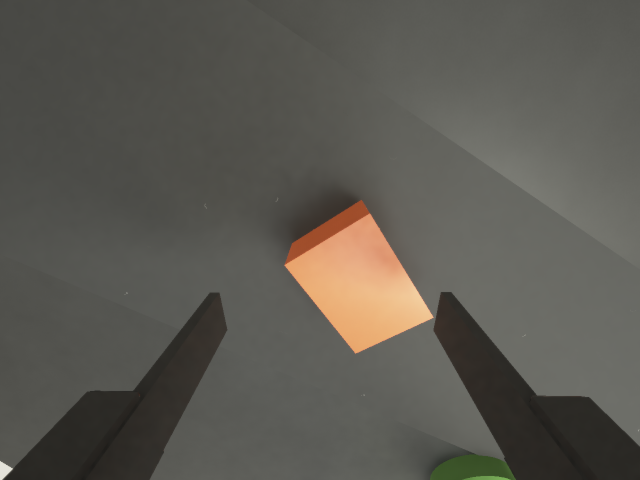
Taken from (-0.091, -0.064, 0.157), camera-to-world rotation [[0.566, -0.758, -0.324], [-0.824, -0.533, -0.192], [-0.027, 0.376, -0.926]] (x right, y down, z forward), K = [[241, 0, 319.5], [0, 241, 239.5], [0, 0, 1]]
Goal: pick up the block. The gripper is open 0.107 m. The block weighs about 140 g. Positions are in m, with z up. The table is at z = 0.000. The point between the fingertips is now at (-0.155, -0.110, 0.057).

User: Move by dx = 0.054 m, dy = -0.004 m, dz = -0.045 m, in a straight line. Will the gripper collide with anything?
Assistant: No.

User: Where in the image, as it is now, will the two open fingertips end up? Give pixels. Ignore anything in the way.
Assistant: (297, 208) and (474, 206)

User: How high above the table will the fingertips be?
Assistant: 0.012 m

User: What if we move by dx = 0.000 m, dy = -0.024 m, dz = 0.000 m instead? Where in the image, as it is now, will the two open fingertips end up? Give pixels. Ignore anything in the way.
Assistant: (265, 331) and (469, 332)

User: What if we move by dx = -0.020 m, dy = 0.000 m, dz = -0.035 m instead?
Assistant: (231, 297) and (391, 296)

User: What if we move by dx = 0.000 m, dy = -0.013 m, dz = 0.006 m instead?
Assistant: (242, 330) and (460, 330)

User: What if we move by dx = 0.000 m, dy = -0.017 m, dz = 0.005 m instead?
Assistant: (250, 333) and (465, 333)
